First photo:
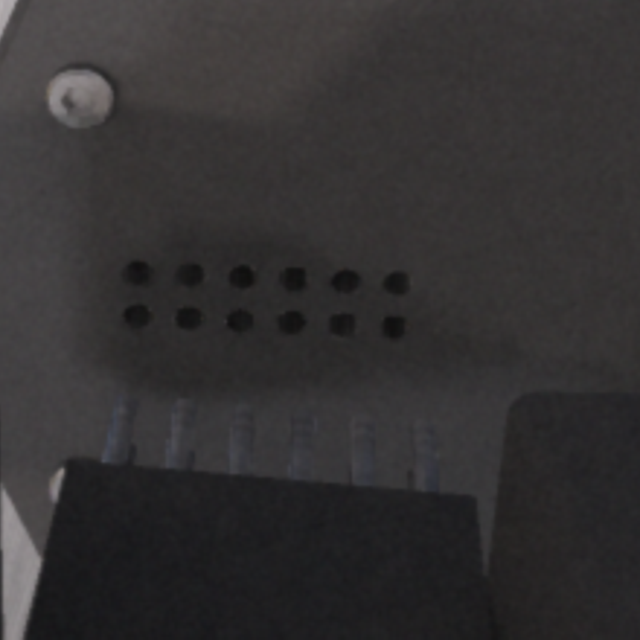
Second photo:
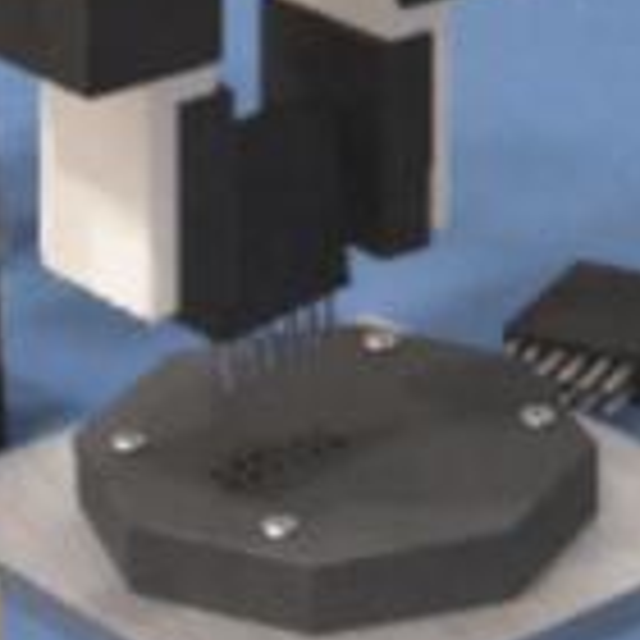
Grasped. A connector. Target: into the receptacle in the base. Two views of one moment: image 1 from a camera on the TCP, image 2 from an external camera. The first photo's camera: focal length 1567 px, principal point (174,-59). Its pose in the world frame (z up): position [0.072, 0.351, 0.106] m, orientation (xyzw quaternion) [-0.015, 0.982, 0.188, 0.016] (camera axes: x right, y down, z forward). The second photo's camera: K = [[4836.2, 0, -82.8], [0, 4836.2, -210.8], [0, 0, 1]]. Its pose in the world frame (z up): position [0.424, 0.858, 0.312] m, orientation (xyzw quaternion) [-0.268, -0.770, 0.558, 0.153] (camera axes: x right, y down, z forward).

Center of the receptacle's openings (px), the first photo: (267,302)
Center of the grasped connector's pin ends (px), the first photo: (272,439)
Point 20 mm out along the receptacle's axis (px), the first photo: (273,510)
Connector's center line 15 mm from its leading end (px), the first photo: (259,634)
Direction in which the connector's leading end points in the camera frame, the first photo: [0.10, -0.36, 0.93]
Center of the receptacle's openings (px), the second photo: (277,458)
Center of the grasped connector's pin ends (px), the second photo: (272,360)
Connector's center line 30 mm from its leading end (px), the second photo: (251,153)
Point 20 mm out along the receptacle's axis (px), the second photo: (271,320)
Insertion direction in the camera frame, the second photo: [0.06, 0.94, 0.33]
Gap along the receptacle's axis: 14.2 mm
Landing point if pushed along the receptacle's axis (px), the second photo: (277,457)
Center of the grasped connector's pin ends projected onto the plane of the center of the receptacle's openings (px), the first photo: (267,300)
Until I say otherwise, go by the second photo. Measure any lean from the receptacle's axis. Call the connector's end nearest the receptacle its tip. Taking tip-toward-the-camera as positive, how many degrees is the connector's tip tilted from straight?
-2 degrees
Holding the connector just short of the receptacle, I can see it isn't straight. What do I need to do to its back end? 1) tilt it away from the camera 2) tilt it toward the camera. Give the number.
1
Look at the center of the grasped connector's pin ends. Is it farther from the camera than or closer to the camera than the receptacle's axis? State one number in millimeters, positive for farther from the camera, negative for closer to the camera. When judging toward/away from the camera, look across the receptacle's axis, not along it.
+0.1
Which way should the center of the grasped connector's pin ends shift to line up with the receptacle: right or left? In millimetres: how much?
0.0 mm
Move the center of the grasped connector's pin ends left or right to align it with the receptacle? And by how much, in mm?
0.0 mm
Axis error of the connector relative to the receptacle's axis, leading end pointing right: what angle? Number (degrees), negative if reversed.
+3
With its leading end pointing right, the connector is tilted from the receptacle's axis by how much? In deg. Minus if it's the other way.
+3
